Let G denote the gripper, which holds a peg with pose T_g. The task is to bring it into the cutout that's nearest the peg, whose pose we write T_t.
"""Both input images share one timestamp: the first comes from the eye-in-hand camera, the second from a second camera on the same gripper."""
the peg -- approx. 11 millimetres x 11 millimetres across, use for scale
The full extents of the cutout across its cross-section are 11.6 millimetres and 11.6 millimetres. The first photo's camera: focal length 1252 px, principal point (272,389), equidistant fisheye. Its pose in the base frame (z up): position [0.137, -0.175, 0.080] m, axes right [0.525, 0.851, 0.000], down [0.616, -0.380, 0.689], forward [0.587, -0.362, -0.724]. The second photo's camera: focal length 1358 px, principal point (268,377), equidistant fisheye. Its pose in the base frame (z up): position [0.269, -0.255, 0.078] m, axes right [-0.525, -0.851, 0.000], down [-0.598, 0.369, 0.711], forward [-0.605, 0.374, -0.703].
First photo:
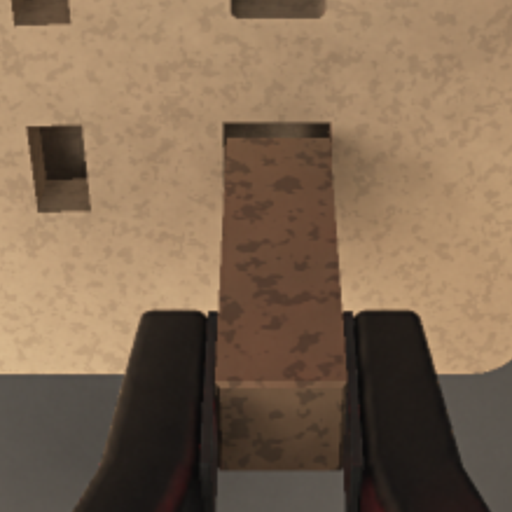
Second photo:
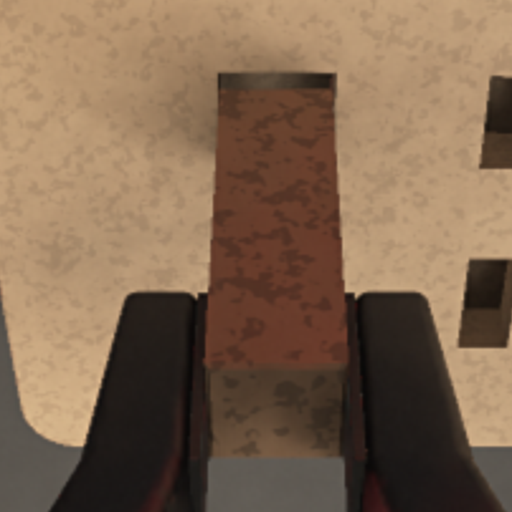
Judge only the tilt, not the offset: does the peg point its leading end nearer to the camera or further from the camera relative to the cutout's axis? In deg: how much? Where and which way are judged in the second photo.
0.0°
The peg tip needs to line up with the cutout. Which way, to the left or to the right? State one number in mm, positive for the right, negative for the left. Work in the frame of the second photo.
0
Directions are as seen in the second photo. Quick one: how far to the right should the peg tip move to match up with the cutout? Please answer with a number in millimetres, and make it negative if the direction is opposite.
0
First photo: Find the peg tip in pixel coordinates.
(278,178)
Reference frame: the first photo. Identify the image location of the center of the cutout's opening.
(277,167)
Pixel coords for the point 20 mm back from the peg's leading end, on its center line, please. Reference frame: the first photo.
(279,293)
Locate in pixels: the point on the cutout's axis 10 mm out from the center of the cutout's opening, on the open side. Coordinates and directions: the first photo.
(277,220)
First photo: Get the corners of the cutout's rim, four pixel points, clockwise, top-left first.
(223,123), (331,123), (328,210), (226,210)
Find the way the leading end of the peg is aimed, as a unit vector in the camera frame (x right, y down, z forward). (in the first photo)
[0.00, -0.69, 0.72]
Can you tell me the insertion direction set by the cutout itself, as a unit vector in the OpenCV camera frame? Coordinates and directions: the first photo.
[0.00, -0.69, 0.72]
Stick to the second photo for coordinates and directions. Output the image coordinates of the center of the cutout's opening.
(276,121)
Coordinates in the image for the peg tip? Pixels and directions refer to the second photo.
(275,133)
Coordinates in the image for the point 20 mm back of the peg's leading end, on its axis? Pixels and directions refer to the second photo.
(276,262)
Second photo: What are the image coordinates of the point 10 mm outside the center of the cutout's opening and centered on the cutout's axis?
(276,180)
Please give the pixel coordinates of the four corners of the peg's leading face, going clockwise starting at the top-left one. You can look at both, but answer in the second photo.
(219,87), (332,87), (329,176), (222,176)
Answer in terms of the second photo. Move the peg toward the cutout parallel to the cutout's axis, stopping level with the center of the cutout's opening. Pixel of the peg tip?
(275,121)
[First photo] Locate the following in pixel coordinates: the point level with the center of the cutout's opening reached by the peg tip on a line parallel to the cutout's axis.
(278,167)
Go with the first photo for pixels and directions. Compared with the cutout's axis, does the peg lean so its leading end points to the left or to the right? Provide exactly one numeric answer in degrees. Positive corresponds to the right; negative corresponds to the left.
-0.2
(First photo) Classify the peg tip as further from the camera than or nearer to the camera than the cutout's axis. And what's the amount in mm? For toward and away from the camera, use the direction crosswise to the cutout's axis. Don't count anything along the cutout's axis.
0 mm
